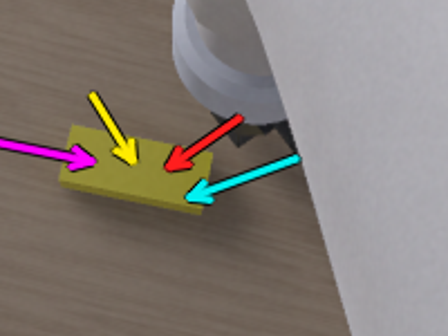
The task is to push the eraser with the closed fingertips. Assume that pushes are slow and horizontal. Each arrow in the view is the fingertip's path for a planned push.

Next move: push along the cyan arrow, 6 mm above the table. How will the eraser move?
It slides, and turns clockwise by about 15° (seen from above).

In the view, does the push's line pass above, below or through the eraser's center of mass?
Below it

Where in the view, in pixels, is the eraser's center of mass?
(136, 169)

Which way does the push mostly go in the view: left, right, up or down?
left

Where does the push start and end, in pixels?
From (296, 158) to (190, 197)
